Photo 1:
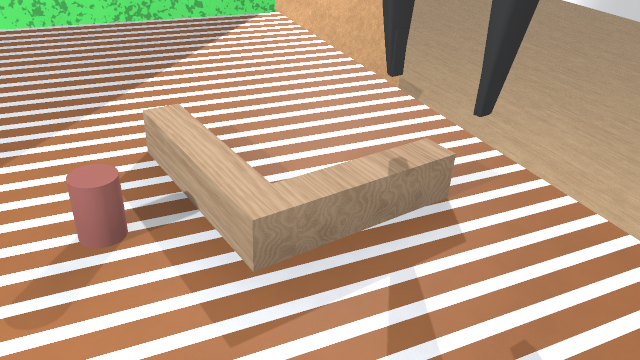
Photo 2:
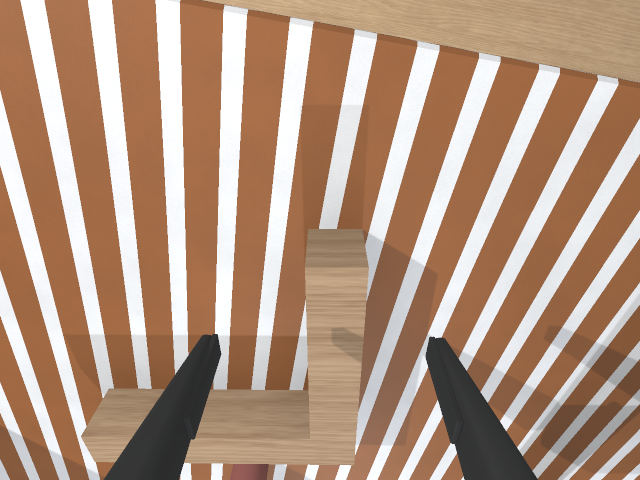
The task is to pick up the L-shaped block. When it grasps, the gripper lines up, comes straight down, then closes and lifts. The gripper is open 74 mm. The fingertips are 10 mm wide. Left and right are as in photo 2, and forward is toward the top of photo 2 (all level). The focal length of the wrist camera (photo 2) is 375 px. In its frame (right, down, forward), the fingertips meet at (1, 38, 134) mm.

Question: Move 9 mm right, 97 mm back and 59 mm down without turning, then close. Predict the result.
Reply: It's held firmly, and lifts cleanly.

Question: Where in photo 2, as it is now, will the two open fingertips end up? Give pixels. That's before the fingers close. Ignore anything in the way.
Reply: (278, 385) and (396, 387)
